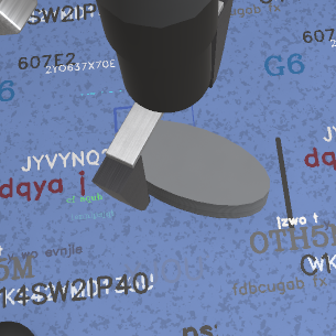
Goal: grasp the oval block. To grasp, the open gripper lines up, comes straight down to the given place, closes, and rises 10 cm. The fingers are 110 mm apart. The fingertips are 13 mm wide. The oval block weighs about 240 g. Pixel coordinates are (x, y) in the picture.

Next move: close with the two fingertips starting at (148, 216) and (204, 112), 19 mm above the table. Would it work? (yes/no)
yes
